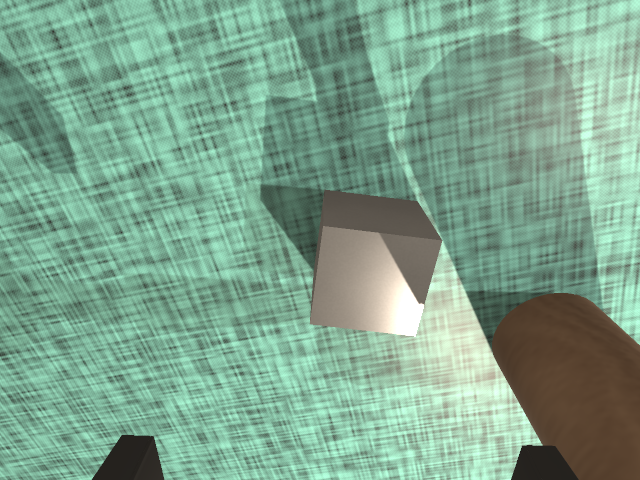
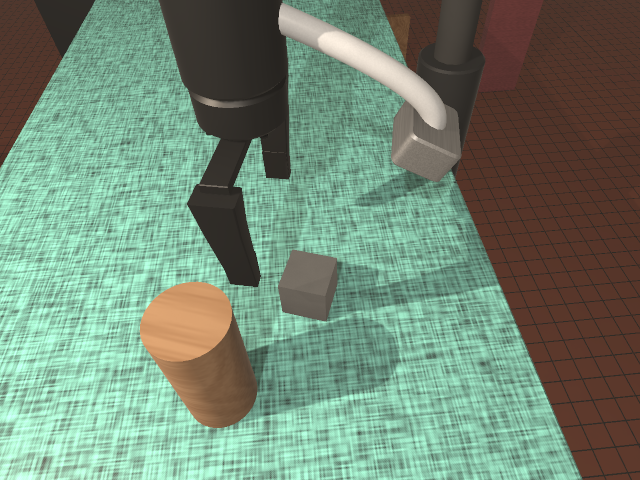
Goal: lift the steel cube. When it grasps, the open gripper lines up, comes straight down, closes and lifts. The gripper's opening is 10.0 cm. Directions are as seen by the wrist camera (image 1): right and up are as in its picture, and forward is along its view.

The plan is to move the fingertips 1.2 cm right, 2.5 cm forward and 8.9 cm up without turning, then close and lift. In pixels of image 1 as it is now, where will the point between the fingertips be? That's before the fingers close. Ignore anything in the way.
(367, 166)

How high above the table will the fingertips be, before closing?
1.9 cm

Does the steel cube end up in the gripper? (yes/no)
no
